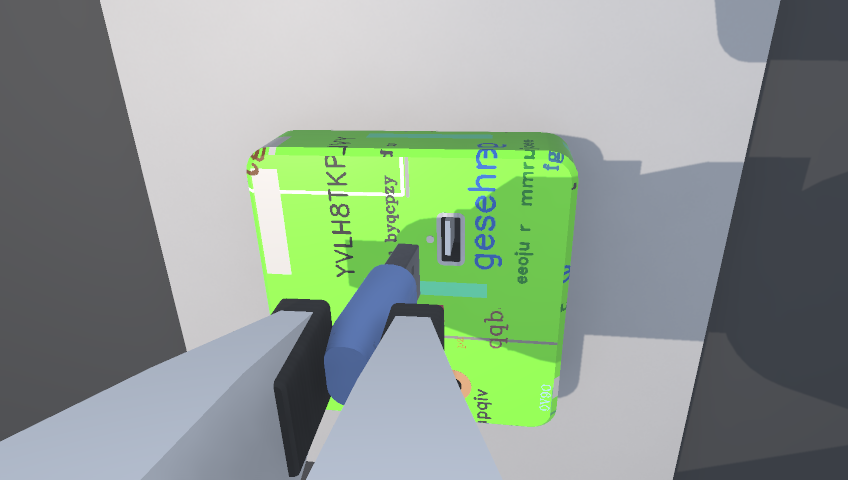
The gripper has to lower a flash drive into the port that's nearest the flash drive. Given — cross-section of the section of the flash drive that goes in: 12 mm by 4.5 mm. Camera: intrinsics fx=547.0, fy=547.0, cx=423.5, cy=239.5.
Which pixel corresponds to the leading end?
(409, 269)
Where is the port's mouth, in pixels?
(450, 239)
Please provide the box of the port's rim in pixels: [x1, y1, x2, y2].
[440, 216, 460, 262]
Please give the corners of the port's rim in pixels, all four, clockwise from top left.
(440, 216), (460, 217), (460, 262), (441, 261)
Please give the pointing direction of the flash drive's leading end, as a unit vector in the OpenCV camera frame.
[0.23, -0.41, 0.88]
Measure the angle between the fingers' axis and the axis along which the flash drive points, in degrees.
7°
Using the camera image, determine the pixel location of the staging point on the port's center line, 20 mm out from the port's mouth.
(441, 277)
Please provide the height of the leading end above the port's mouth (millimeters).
24.7 mm
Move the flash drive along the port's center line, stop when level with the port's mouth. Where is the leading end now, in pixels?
(426, 224)
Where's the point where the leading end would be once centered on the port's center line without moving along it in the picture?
(439, 287)
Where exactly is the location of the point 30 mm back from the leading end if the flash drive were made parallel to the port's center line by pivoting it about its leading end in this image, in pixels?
(378, 354)
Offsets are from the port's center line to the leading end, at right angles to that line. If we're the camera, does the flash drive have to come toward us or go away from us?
away from us
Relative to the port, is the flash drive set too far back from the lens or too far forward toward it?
Too far forward toward the lens, 2.2 mm.
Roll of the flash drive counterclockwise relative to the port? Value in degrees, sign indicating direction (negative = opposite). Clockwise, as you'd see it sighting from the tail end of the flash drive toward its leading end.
0
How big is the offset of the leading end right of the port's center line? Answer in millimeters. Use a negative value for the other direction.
-7.1
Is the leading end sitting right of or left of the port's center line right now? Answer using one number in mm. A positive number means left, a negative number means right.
7.1
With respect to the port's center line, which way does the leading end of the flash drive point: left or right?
Right
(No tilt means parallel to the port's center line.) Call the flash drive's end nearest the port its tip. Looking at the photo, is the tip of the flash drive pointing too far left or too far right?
It's pointing too far right.
